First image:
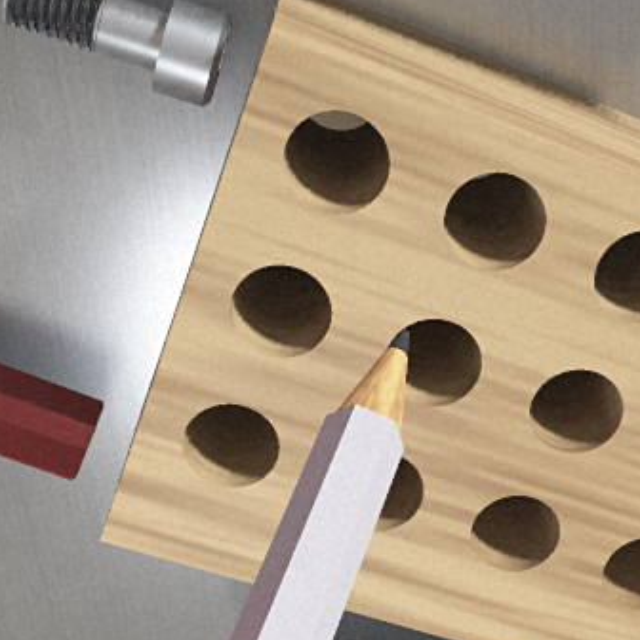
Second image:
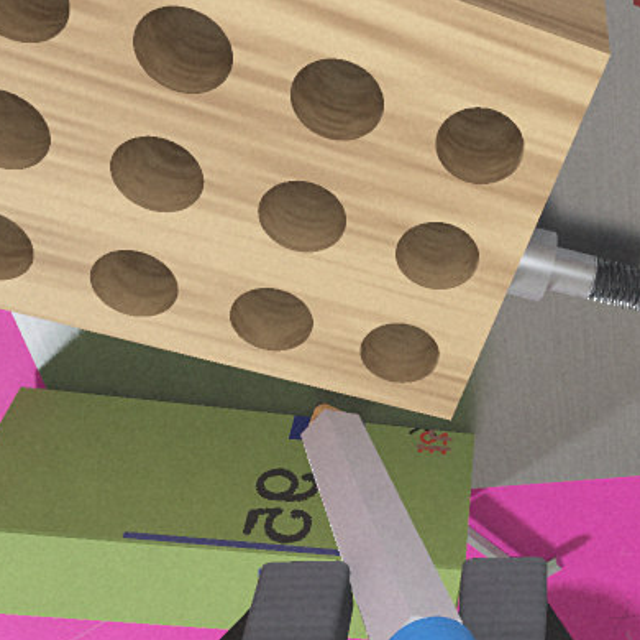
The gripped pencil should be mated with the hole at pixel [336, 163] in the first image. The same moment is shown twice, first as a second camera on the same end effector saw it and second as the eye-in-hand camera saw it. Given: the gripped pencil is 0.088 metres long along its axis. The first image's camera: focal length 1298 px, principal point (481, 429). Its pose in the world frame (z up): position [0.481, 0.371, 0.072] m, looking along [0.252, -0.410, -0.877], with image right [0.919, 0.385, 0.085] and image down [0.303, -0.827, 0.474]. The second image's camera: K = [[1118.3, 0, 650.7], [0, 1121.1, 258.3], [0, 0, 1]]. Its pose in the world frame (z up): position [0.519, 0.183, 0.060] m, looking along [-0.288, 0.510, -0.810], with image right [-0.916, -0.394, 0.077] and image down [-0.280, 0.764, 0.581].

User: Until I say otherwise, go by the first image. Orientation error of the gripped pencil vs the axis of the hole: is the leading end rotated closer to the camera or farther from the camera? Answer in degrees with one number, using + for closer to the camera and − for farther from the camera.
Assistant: 23.6

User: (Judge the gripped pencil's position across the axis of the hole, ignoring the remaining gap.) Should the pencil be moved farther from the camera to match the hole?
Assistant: No

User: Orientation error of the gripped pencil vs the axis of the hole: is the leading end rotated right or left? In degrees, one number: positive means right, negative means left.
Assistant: 18.5

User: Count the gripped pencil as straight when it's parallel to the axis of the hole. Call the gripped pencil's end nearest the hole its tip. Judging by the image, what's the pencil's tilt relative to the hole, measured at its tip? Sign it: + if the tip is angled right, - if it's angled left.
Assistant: 18.5°
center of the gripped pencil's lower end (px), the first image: (405, 332)
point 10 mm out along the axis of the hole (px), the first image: (335, 185)
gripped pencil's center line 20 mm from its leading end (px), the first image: (355, 456)
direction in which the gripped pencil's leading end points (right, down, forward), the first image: [0.25, -0.75, 0.61]
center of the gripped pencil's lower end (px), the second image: (320, 405)
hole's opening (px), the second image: (400, 353)
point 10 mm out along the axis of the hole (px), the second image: (394, 389)
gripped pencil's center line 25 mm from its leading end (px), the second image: (343, 460)
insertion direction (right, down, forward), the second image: [-0.08, -0.58, 0.81]
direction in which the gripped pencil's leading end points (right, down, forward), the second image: [-0.39, -0.19, 0.90]
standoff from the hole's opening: 28 mm
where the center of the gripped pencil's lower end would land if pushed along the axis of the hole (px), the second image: (345, 298)
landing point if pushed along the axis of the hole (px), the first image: (398, 253)

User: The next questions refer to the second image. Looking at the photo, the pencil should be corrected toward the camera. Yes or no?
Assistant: No
